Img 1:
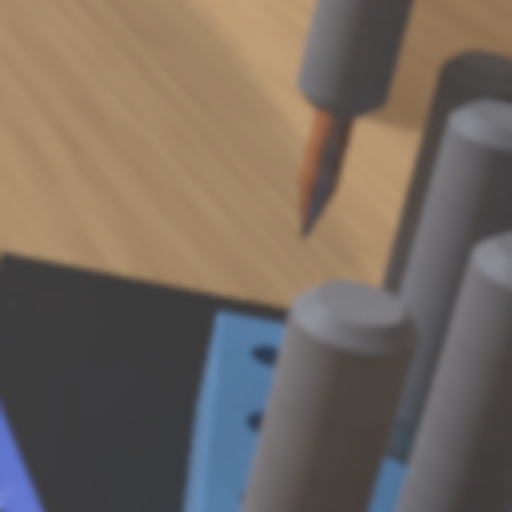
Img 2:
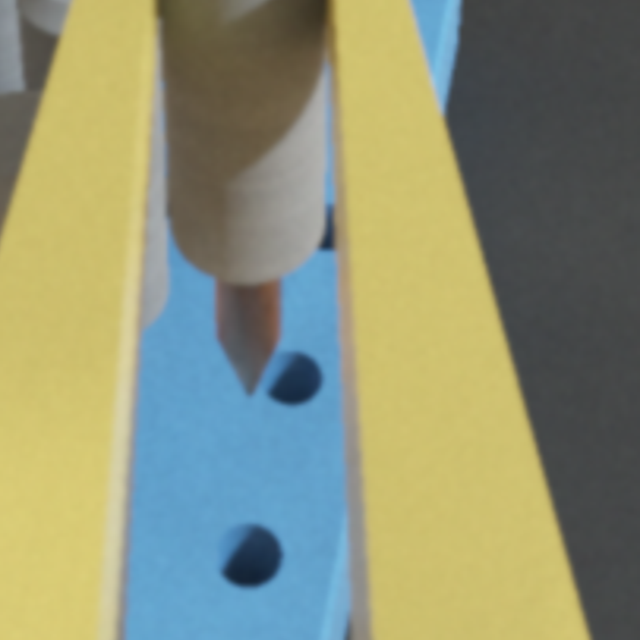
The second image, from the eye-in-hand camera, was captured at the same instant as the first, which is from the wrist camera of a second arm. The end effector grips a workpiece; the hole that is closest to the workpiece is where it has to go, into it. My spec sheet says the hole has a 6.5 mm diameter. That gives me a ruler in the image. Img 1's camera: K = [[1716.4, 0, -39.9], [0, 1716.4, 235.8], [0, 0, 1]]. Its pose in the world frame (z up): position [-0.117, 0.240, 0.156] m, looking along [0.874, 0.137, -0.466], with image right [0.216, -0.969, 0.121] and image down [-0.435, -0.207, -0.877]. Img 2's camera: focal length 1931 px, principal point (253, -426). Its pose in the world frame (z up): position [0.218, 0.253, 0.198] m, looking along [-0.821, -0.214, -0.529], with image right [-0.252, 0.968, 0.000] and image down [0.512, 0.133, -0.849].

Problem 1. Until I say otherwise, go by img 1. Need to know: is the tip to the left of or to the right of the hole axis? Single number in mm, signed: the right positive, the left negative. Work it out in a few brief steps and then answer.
Tip at (304, 237), hole at (271, 356)
Gap along the axis ≈ 21.9 mm
Pushed straight in, it lands at (273, 363)
Its miss has a component of 3.5 px to the right
Scale that way ≈ 6.65 px/mm
Offset = 3.5 / 6.65 = 0.5 mm
So: +0.5
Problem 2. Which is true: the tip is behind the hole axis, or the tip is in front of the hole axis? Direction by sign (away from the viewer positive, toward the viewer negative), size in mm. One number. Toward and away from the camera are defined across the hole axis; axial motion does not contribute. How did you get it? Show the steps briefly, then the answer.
Img 1: tip at (304, 237), hole at (271, 356)
Img 2: tip at (250, 392), hole at (248, 555)
Let g be the gap along the axis, d the offset away from img 1's camera, and s the offset to the right in img 1
s ≈ 0.5 mm
In img 1 it looks 18.0 mm out along the axis: 0.87 g + 0.5 d = 18.0
In img 2 it looks 13.0 mm out along the axis: 0.52 g - 0.81 d + 0.27 s = 13.0
Solving: g = 21.8 mm, d = -1.9 mm
So: -1.9
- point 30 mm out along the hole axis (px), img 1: (314, 182)
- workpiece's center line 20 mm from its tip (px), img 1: (336, 113)
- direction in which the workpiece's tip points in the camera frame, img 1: [-0.13, 0.88, 0.46]
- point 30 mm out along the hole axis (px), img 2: (248, 354)
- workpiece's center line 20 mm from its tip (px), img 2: (247, 245)
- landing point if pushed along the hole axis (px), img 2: (250, 534)
